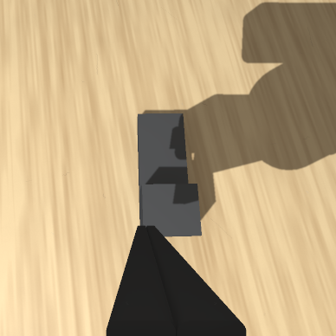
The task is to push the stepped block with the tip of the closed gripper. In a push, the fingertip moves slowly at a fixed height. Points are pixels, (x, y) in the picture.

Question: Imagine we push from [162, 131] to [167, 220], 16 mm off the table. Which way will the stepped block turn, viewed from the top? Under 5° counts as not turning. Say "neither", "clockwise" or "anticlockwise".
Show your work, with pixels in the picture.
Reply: In the picture, it goes mostly down.
The center of mass is at [164, 187].
The push's line passes through the center of mass.
Pushing down, through the center of mass, slides it with almost no turn.
Answer: neither
